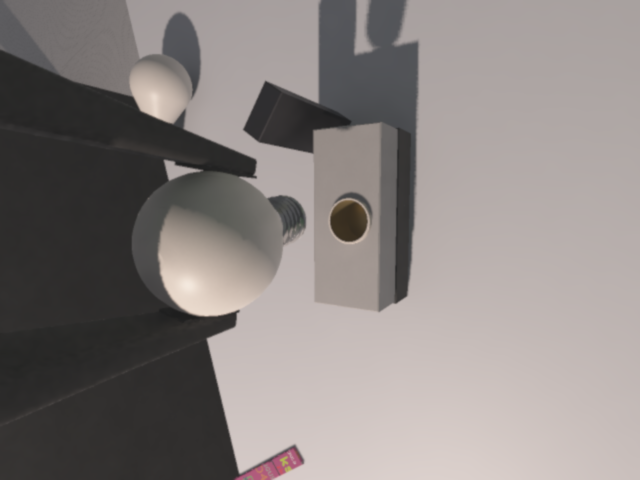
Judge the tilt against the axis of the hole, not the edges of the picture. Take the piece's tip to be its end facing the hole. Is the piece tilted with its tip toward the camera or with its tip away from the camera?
It's tilted 5° with its tip away from the camera.

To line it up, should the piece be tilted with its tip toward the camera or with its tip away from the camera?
Tilt it 5° with its tip toward the camera.

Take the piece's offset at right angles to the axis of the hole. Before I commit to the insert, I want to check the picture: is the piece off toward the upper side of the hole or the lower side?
It's off toward the upper side in the picture.

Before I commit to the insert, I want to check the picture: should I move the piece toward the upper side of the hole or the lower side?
Move it toward the lower side in the picture.

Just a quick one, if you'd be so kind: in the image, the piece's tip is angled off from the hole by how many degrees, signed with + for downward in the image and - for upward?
-7°

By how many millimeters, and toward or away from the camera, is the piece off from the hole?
9.3 mm away from the camera.

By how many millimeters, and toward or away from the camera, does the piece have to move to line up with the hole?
9.3 mm toward the camera.
